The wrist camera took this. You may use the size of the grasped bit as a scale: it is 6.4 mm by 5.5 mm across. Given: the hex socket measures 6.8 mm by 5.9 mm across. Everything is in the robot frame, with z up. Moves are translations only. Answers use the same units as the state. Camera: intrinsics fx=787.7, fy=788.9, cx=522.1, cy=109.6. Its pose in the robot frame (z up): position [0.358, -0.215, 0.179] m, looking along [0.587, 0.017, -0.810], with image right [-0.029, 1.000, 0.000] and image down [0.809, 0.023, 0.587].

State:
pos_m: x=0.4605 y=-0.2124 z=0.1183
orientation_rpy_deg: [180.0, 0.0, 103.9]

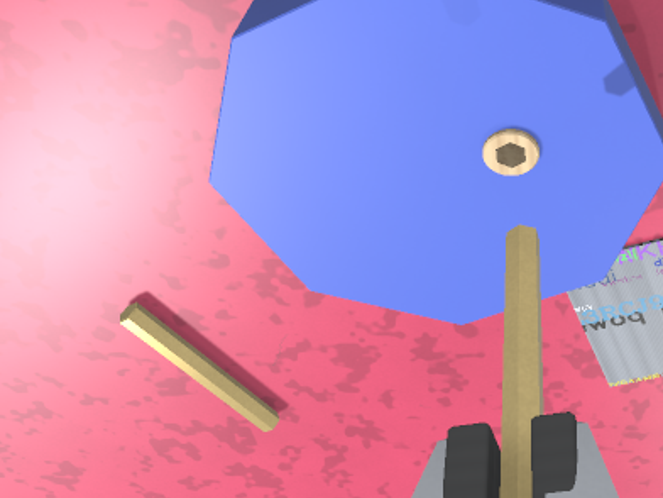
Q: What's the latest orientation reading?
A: [180.0, 0.0, 103.9]

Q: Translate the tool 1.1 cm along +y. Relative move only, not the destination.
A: x=0.0000 y=0.0110 z=0.0000

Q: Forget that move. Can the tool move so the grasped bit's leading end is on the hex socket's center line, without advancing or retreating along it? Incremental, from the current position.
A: x=-0.0019 y=-0.0025 z=0.0000
